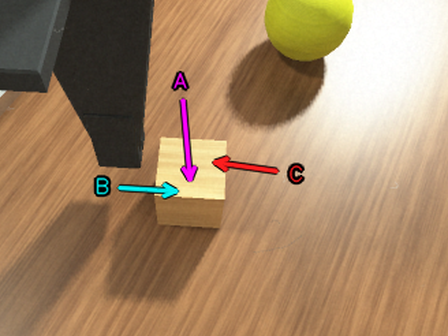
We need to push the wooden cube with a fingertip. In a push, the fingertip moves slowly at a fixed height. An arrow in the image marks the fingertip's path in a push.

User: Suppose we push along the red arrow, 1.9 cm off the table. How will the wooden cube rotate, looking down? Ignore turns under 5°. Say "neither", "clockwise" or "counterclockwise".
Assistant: counterclockwise
